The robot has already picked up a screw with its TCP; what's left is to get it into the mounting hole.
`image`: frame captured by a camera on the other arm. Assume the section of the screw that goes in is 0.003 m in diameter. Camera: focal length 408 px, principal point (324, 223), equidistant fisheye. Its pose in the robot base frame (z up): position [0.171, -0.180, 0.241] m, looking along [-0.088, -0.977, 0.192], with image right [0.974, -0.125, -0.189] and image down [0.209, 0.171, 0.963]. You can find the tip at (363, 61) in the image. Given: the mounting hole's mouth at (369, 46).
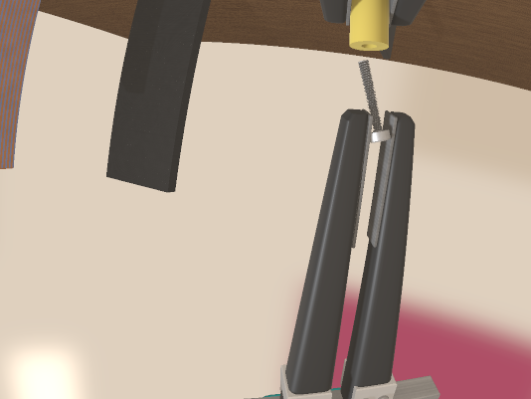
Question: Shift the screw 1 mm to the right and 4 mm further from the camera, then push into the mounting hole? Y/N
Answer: No. That move goes the wrong way. Tilt the screw's tail end 13° to the left and 5° nearer to the camera, pivoting on its tip. Move the screw 1 mm to the right and 4 mm nearer to the camera. Then slide it straight in.
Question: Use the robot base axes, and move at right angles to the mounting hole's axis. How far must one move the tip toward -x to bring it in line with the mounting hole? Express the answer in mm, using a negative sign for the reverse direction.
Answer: -2
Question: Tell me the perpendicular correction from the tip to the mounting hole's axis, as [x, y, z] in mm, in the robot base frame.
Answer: [1.6, 3.7, -0.3]
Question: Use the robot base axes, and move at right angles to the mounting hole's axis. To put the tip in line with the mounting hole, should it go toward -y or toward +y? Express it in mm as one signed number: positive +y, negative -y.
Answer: 4
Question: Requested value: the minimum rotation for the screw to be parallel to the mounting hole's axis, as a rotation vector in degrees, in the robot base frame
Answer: [-5, -13, 1]
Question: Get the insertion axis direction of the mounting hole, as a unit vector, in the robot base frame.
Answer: [-0.16, 0.00, -0.99]
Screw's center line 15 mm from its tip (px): (375, 116)
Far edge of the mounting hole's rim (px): (369, 48)
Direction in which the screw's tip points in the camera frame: [-0.21, -0.95, -0.23]
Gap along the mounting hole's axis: 3 mm
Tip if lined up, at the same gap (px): (368, 58)
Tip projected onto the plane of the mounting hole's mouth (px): (363, 49)
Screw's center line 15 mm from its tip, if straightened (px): (361, 117)
